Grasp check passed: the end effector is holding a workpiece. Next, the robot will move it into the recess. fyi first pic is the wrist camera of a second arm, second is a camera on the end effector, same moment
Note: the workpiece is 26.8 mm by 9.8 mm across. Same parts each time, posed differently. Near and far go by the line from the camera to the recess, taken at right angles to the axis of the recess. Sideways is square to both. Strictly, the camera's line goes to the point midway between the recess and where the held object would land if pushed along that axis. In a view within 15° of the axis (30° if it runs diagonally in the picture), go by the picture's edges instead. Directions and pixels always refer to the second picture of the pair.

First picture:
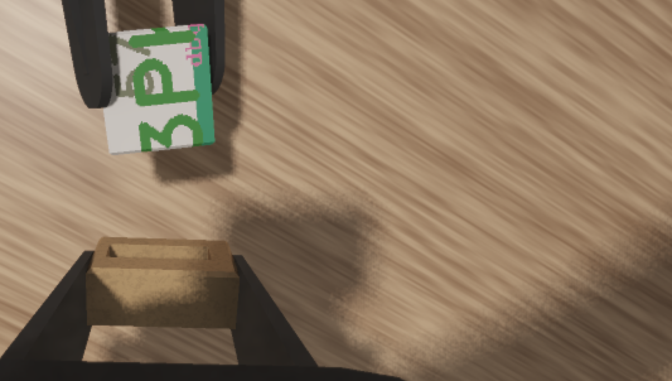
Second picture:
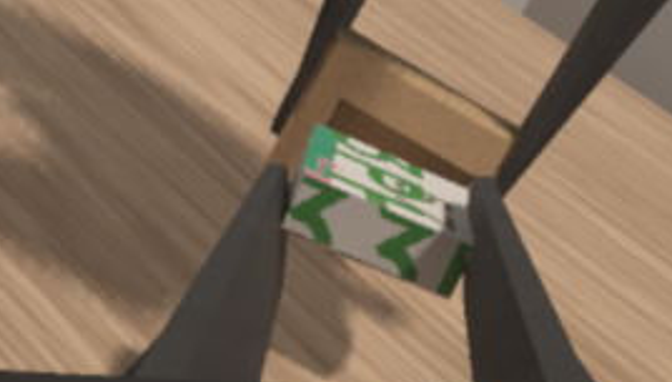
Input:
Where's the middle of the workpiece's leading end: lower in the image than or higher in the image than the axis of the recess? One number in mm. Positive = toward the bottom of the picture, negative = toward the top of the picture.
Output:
-2.5

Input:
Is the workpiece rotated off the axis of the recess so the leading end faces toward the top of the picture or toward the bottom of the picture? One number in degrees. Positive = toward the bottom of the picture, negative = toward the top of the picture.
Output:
-4

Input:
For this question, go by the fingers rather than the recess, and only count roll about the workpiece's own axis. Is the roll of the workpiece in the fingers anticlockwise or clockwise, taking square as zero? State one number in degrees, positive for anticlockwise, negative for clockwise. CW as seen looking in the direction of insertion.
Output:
-21

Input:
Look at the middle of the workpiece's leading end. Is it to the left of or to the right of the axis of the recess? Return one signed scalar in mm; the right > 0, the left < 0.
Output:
1.5

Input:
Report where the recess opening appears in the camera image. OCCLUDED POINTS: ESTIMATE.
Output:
(392, 164)

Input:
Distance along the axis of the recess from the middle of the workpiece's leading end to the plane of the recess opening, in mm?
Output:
29.2 mm

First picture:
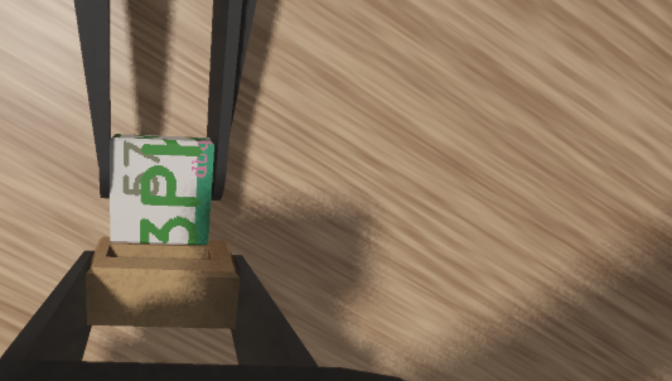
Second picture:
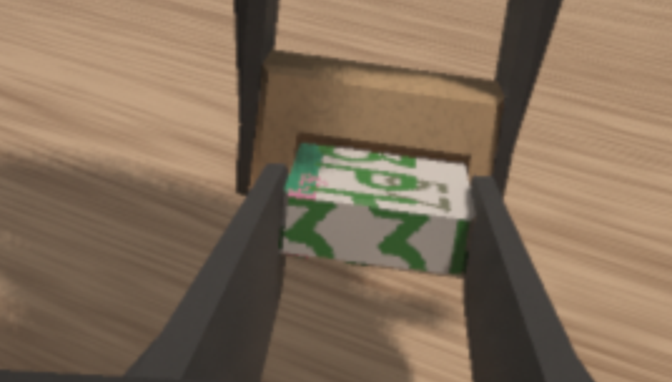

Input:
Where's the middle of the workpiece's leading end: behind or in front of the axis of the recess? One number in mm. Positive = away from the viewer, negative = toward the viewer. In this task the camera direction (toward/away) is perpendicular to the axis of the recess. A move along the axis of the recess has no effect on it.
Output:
-0.4

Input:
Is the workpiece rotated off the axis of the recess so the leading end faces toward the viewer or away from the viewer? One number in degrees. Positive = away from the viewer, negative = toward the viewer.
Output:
0

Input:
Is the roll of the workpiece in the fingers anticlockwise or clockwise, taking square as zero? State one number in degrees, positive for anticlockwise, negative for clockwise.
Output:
-5

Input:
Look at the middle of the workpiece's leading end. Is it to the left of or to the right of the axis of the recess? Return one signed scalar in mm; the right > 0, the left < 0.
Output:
-0.1

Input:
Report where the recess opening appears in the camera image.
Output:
(379, 178)

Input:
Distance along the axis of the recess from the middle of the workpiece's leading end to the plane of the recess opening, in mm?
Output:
3.7 mm

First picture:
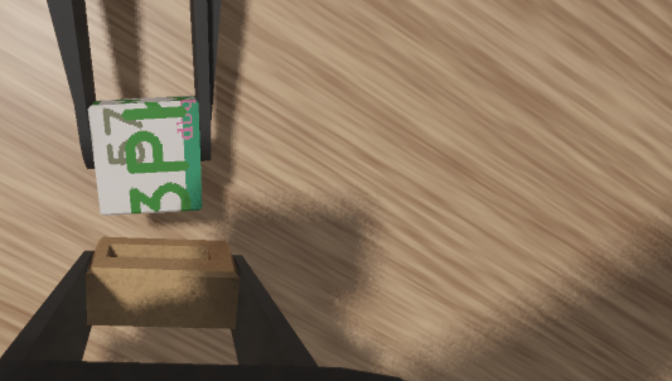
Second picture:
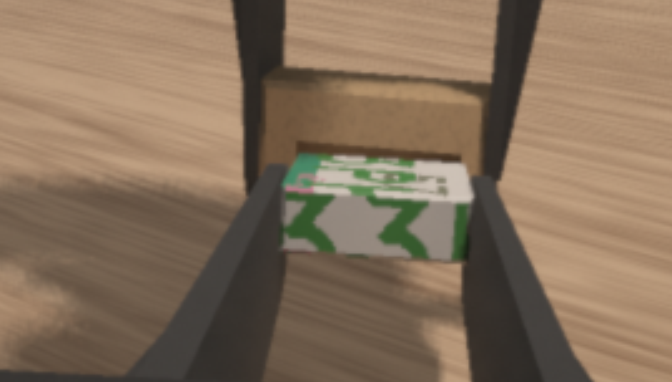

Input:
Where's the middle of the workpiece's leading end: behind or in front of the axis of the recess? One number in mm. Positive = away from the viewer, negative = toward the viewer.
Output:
-3.2

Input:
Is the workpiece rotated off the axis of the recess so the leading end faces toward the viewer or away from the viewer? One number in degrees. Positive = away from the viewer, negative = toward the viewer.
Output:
6

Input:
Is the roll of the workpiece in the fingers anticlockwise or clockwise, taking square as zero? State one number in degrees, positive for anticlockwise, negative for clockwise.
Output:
0

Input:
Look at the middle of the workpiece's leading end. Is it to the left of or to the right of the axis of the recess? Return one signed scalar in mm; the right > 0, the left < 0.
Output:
1.0

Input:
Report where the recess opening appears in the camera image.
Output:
(376, 181)

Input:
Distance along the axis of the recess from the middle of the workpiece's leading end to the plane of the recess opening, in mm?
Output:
13.2 mm

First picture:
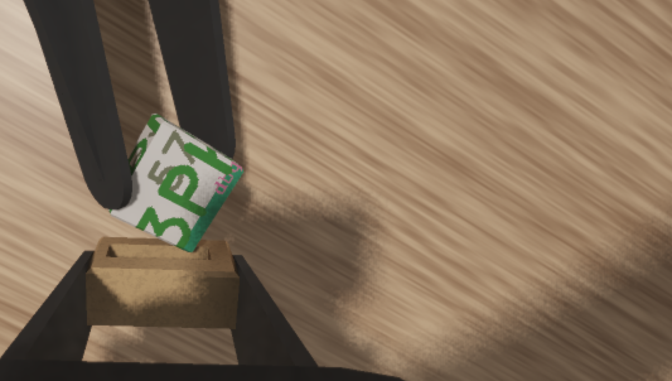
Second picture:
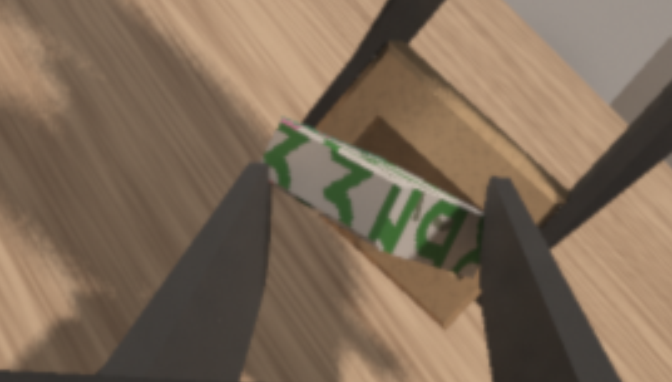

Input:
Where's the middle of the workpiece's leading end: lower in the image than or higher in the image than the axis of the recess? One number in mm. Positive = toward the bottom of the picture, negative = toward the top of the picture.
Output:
2.1

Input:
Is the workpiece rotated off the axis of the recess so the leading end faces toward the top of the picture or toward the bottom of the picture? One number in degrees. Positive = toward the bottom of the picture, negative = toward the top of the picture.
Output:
18

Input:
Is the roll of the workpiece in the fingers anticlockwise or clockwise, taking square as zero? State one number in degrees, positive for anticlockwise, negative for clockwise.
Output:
-28

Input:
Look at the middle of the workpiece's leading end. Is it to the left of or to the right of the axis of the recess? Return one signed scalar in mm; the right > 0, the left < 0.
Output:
2.6

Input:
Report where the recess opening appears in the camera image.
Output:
(418, 198)

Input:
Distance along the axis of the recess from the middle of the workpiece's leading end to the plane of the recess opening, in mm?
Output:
6.6 mm

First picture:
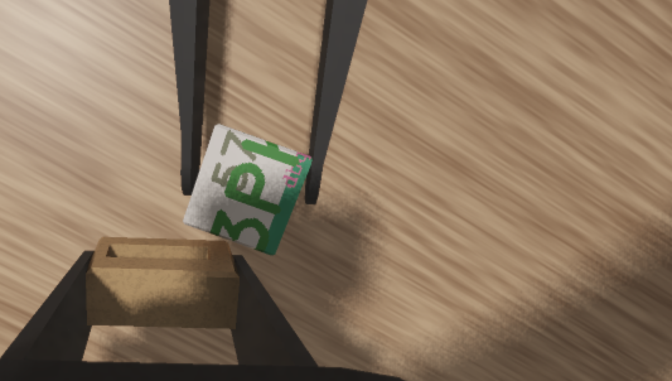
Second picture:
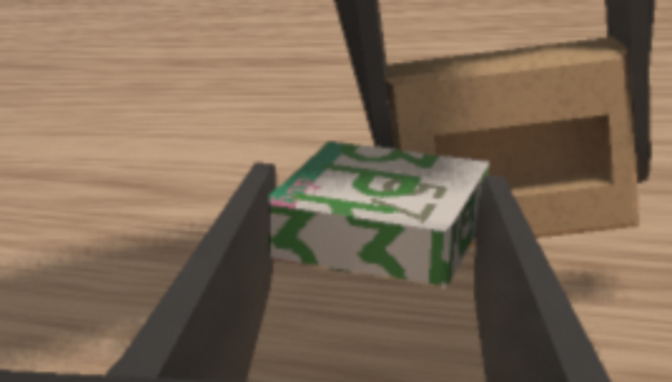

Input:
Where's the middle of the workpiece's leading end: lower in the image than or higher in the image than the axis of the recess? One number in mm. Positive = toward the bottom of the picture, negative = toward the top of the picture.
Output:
1.8

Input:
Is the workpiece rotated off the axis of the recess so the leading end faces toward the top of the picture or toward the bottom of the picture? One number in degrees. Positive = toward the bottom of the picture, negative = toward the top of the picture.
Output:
-5

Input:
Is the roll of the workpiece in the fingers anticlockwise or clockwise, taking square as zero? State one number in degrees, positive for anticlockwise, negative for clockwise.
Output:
1

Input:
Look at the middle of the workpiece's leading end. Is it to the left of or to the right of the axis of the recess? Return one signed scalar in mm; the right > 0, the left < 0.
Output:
-19.5

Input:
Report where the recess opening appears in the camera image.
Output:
(524, 160)

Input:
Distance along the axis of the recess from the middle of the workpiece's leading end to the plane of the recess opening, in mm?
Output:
5.1 mm
